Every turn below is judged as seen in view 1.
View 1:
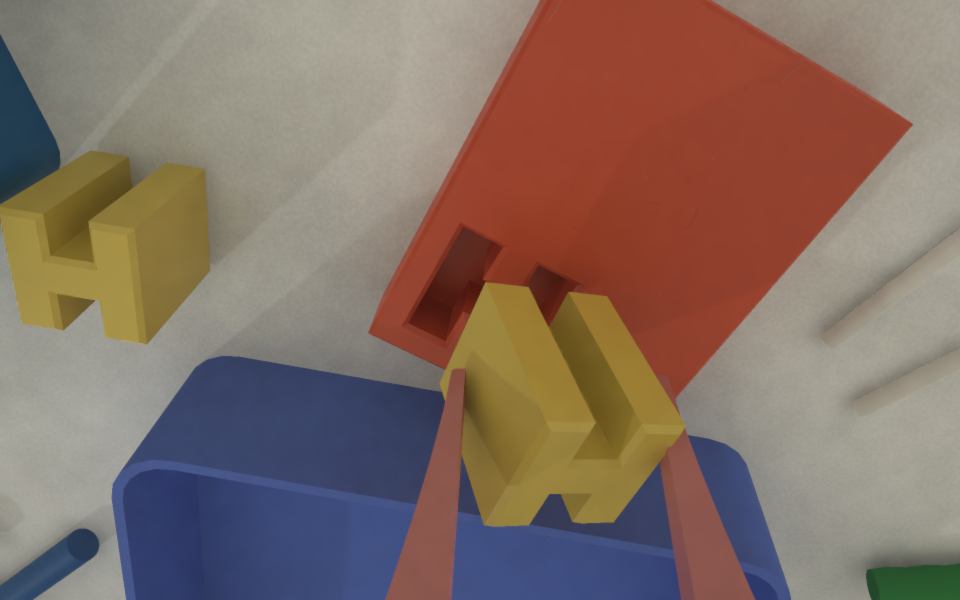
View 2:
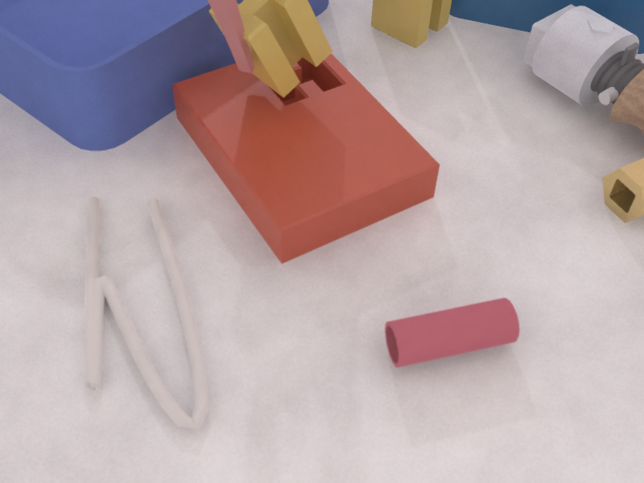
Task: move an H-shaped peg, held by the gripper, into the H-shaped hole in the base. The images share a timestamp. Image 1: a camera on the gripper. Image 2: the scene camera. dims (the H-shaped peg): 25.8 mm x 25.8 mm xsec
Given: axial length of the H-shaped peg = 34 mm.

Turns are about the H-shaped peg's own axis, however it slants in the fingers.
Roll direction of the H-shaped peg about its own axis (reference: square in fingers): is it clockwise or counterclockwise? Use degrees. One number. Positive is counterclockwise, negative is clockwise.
-21
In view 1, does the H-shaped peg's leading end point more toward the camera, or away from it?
away
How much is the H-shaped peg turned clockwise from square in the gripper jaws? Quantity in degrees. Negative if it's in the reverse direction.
+21
